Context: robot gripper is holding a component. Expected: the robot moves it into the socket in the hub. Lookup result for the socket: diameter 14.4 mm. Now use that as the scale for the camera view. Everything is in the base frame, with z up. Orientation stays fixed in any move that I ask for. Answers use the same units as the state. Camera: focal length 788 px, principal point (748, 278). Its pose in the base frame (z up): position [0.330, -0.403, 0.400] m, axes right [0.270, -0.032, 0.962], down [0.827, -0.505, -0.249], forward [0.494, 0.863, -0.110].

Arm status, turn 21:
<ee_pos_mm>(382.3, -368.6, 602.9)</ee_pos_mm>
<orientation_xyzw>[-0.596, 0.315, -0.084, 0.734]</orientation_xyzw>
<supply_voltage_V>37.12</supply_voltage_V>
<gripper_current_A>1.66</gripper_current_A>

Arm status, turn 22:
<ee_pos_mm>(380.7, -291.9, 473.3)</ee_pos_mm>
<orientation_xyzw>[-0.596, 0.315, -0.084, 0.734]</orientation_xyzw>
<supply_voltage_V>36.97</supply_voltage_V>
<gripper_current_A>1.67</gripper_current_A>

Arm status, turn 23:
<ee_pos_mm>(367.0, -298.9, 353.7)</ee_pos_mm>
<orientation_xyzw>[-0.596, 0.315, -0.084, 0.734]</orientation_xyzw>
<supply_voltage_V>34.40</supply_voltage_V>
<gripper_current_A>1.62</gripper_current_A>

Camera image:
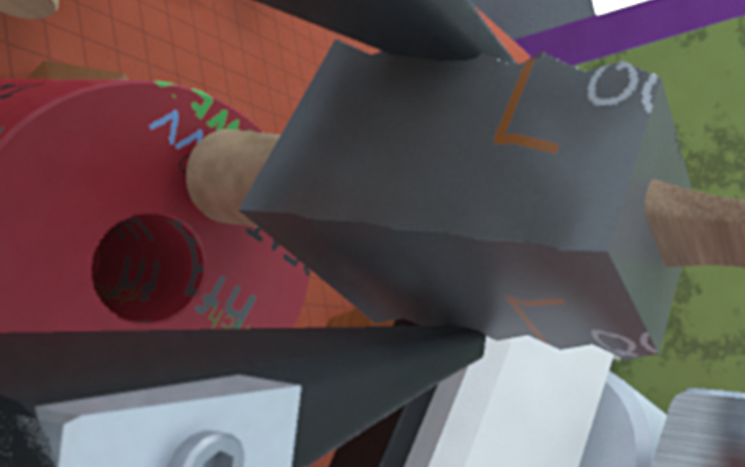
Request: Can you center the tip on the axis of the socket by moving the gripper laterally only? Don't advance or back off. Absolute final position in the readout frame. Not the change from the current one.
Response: (373.1, -312.2, 347.9)
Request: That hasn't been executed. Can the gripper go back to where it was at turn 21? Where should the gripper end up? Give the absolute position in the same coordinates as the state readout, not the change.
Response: (382.3, -368.6, 602.9)
